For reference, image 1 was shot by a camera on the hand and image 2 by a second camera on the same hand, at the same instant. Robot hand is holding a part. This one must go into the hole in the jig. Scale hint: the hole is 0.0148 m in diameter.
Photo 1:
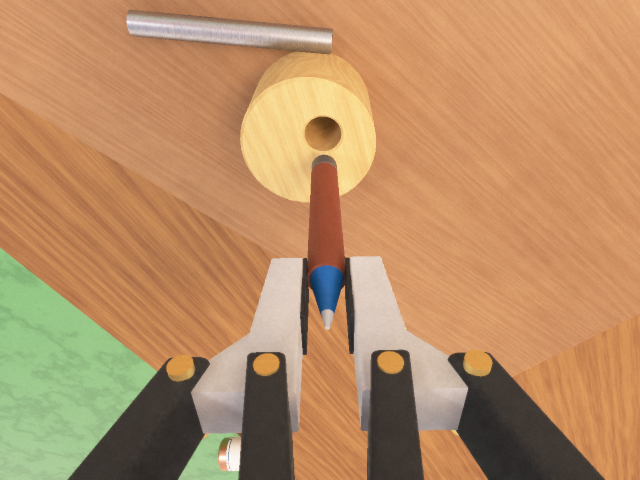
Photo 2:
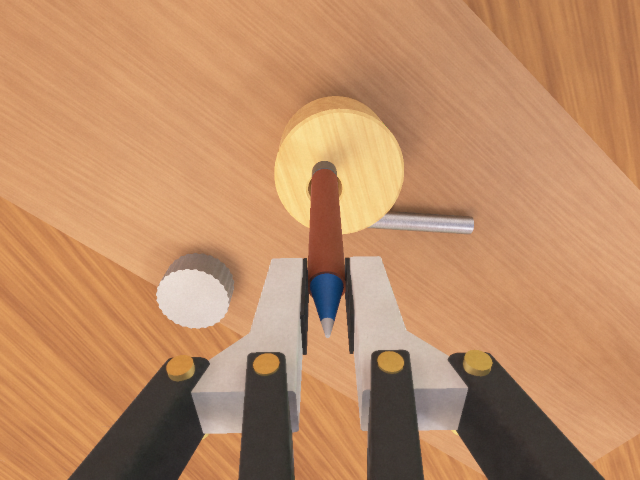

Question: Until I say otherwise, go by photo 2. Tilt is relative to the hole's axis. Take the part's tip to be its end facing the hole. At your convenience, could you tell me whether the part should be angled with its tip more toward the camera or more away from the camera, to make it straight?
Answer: Away
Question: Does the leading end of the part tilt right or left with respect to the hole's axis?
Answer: Right
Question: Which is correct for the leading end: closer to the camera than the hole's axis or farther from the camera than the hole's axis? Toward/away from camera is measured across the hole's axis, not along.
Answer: Closer
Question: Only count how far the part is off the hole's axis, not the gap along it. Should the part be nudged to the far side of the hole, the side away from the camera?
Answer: Yes
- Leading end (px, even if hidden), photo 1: (324, 165)
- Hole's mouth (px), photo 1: (322, 135)
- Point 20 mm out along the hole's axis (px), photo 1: (321, 159)
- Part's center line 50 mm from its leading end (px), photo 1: (325, 230)
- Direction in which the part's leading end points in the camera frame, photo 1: [0.00, -0.54, 0.84]
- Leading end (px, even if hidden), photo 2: (324, 171)
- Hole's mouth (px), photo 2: (325, 189)
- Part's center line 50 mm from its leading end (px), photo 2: (325, 238)
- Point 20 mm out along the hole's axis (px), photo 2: (327, 206)
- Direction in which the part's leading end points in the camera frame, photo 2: [0.00, -0.54, 0.84]
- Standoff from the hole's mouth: 7 mm
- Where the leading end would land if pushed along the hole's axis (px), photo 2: (323, 166)
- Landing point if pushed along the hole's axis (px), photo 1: (324, 157)
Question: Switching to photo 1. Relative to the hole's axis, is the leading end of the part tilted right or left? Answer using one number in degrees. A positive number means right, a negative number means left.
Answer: -1
